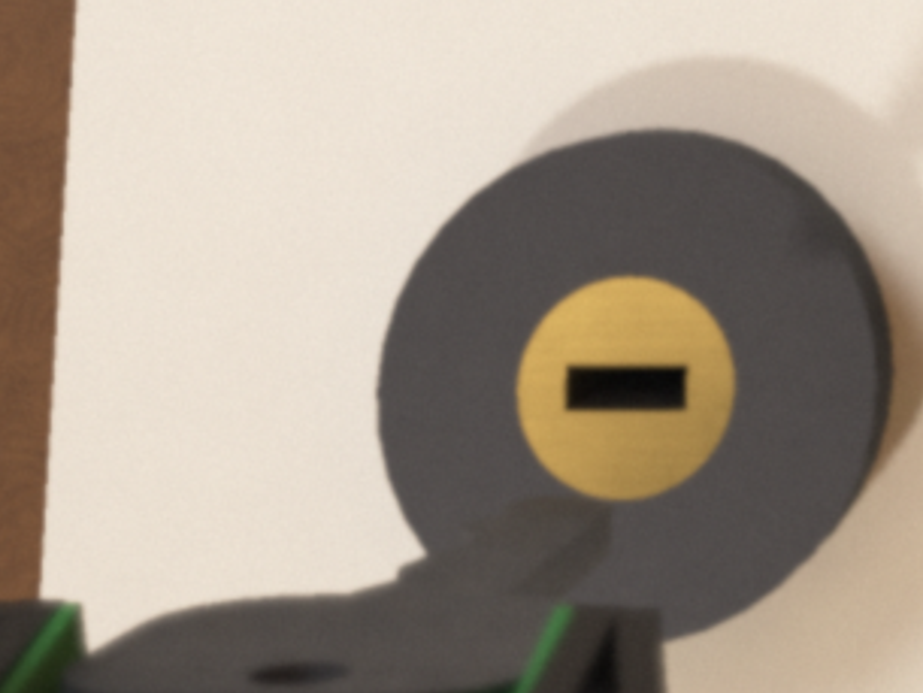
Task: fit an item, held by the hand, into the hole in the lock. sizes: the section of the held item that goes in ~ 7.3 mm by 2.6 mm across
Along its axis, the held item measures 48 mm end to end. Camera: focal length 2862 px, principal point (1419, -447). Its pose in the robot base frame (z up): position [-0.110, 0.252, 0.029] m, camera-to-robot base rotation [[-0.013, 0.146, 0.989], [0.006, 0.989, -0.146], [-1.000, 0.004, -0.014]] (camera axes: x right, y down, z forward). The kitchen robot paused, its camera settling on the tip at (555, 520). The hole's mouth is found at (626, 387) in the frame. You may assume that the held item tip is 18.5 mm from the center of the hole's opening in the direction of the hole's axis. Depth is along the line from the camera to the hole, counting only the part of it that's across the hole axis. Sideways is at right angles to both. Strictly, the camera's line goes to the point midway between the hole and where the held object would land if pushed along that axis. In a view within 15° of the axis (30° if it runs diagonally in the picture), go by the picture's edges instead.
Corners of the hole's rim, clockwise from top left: (565, 365), (688, 364), (686, 410), (564, 411)
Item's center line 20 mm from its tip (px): (457, 595)
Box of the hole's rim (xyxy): [564, 364, 688, 411]
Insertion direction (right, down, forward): [-0.01, 0.15, 0.99]
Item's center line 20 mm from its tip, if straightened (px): (437, 598)
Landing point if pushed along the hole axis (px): (641, 463)

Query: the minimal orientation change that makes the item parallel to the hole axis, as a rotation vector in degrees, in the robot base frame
[0, 3, 0]

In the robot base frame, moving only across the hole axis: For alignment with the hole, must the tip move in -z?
No

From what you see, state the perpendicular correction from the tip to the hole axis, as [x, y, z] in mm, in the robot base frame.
[0.0, -4.5, 1.1]

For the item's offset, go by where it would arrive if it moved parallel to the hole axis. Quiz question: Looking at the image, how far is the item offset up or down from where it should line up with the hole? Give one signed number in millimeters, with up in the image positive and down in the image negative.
-4.4 mm

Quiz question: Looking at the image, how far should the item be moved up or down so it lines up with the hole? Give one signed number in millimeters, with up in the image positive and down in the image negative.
+4.4 mm

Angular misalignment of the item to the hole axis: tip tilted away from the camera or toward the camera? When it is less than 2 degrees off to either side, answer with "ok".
Away

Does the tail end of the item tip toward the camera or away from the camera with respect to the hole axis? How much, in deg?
2 degrees toward
